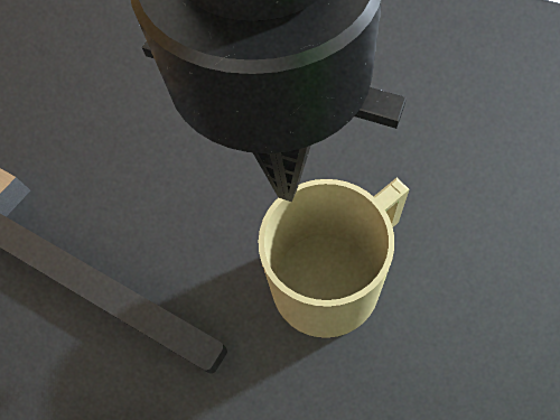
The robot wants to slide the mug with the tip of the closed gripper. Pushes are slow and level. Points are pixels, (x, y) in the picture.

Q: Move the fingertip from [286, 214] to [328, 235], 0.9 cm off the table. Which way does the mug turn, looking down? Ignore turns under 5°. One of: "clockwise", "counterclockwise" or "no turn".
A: clockwise
